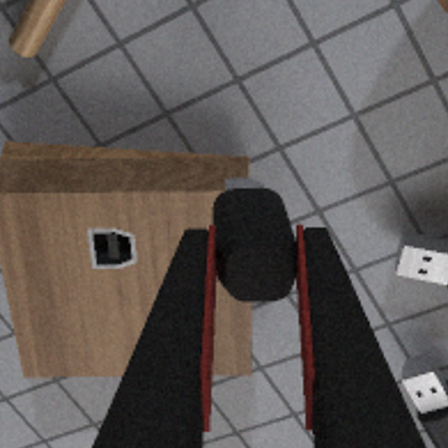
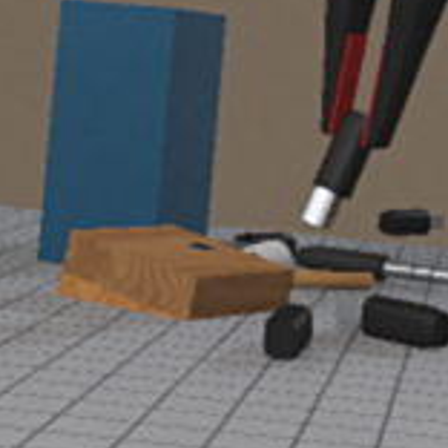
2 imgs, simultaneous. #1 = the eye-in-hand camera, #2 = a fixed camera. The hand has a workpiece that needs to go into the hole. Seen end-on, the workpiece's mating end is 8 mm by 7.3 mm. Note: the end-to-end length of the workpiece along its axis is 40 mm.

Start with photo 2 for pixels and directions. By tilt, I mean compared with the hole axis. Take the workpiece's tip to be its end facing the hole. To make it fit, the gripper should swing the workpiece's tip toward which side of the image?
Right

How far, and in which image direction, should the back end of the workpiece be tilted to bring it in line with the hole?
12° to the left

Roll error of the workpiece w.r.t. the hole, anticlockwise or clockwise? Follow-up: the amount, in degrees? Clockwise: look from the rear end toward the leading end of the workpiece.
0 deg

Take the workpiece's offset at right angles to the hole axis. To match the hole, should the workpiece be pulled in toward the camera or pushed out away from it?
Pulled in

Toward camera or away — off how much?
0.9 mm away from the camera.

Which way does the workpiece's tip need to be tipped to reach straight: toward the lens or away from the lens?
Away from the lens, by 11°.

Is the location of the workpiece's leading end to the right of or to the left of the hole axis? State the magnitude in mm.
Right, 36.1 mm

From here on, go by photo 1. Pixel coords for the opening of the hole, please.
(112, 248)

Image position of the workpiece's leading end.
(244, 198)

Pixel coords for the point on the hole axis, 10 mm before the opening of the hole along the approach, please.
(107, 276)

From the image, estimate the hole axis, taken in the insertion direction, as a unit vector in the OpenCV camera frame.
[-0.01, -0.59, 0.81]

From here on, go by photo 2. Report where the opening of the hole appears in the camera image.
(201, 246)

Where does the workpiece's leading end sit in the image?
(316, 225)

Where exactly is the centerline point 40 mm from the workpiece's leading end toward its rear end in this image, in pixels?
(364, 115)

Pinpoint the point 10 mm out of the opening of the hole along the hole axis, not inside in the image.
(207, 217)

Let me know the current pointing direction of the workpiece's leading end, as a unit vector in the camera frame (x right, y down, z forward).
[-0.40, 0.90, -0.15]

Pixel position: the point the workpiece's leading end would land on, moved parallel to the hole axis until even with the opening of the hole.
(307, 267)

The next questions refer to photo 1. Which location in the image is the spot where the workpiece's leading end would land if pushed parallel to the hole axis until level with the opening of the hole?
(244, 159)

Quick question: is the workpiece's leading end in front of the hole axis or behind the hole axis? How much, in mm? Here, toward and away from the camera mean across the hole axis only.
In front, 25.8 mm
